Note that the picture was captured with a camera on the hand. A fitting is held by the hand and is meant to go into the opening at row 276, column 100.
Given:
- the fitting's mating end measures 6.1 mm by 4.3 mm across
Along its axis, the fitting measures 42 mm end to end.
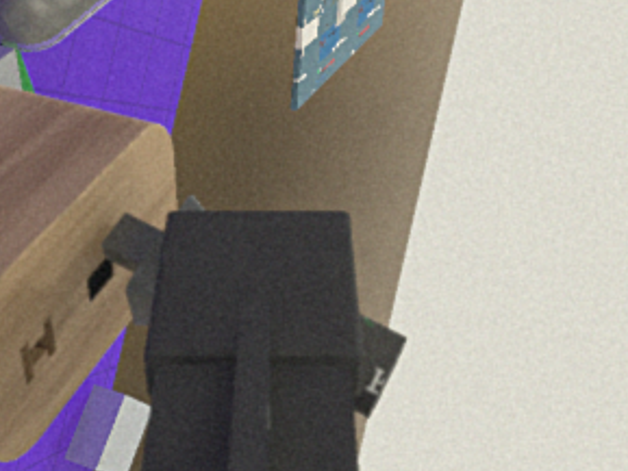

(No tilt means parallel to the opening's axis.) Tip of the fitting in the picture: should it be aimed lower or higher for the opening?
lower

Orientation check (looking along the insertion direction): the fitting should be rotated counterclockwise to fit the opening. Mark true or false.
False

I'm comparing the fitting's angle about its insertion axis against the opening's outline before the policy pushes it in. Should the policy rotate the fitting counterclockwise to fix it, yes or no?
No.

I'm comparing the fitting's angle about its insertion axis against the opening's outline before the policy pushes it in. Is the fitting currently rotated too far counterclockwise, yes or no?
Yes.

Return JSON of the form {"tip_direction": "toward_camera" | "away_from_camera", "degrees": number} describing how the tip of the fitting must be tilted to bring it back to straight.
{"tip_direction": "away_from_camera", "degrees": 4.8}

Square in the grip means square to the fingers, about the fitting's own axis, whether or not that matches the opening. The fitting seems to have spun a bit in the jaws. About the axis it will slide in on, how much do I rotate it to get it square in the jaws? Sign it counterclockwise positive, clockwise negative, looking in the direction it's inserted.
-18.9°

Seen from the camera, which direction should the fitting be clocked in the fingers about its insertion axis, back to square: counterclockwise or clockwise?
clockwise

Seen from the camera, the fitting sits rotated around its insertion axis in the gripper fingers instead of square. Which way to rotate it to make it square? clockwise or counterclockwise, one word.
clockwise

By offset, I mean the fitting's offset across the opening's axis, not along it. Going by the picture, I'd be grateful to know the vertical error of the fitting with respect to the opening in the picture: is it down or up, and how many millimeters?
Up, 6.1 mm
